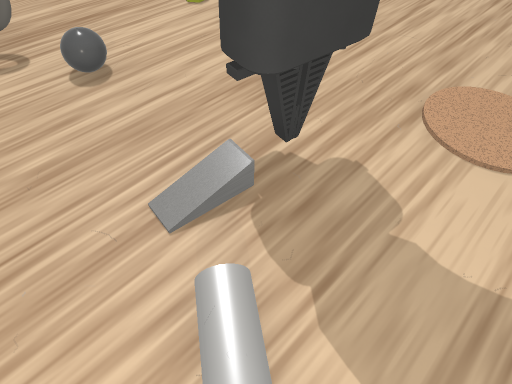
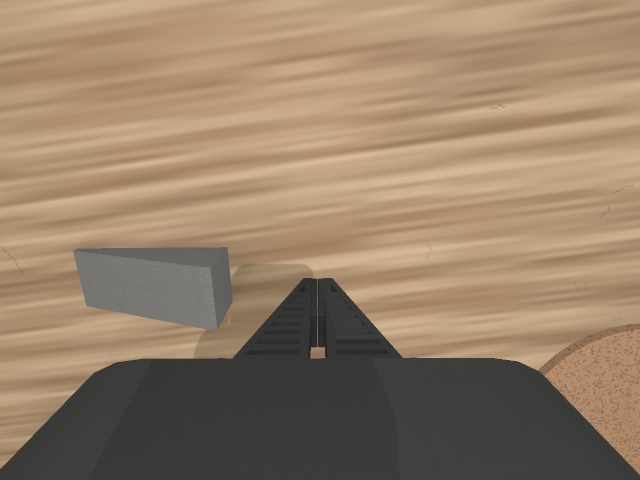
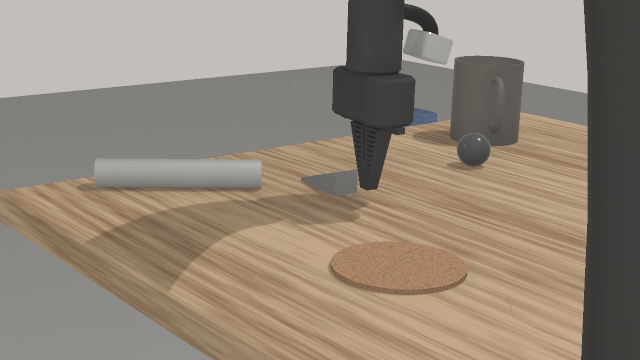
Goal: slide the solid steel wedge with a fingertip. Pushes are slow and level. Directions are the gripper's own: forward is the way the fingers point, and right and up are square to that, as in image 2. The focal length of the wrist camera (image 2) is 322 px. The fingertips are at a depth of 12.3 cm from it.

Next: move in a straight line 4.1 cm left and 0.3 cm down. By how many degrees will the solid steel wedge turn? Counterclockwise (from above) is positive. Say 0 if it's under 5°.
0

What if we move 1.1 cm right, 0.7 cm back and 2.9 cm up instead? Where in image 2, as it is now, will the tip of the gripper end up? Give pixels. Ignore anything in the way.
(349, 223)

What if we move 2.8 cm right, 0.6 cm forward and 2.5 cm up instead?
(391, 224)
